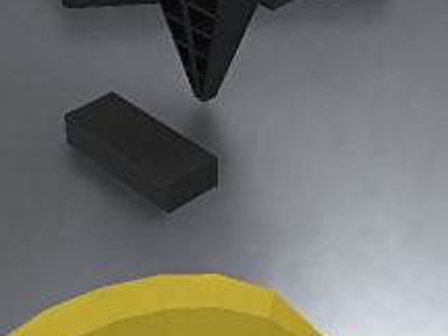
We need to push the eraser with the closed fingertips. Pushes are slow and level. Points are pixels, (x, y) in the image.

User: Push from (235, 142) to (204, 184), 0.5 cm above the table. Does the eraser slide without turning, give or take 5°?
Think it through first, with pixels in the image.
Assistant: In the image, it goes mostly down.
The center of mass is at (139, 149).
The push's line passes right of the center of mass.
Pushing down, right of the center of mass, turns it clockwise.
Answer: No.
